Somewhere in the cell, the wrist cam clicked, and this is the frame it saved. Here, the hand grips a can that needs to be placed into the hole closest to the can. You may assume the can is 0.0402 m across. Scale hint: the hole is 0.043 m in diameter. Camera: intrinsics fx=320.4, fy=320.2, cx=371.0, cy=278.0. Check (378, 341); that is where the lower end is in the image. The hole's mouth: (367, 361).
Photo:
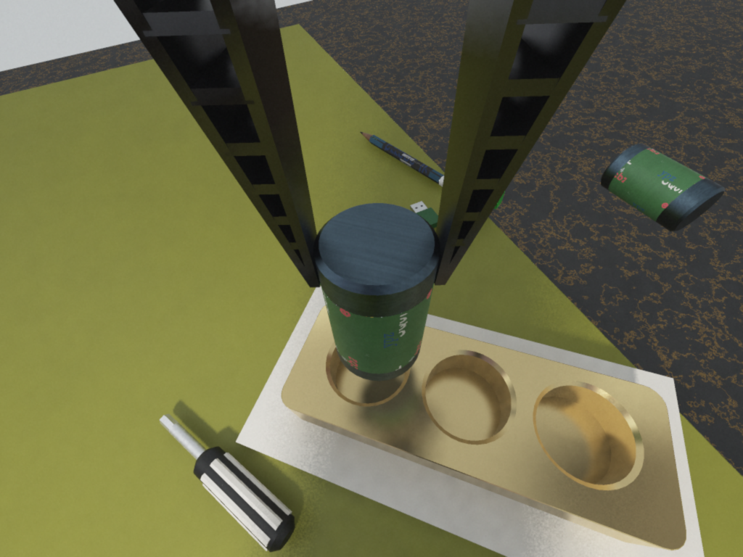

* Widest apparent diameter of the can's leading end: 75 px
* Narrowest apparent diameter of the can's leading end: 68 px
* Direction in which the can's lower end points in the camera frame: [0.03, 0.62, 0.78]
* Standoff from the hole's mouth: 27.8 mm
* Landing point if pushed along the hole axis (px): (380, 362)

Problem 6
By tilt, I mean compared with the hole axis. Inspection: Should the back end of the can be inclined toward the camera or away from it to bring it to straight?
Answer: The back end should be inclined 3° toward the camera.

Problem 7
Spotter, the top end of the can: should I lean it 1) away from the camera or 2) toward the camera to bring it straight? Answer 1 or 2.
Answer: 2

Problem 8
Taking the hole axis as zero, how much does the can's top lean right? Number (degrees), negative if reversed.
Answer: 3

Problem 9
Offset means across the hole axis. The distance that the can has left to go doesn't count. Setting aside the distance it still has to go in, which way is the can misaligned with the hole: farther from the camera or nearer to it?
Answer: Nearer

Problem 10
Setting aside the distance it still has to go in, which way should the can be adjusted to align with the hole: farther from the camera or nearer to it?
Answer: Farther
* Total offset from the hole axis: 7.2 mm
